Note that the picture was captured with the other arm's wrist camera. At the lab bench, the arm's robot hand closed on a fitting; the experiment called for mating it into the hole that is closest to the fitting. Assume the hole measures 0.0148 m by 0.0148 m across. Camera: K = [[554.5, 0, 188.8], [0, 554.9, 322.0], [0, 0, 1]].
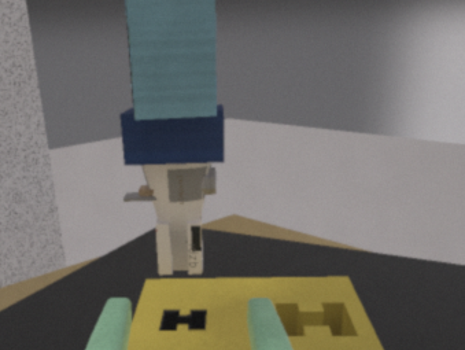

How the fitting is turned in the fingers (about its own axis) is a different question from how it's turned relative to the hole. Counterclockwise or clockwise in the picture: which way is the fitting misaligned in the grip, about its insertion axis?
clockwise
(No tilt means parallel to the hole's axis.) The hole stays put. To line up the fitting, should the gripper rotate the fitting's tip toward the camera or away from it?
Rotate the tip 3° away from the camera.
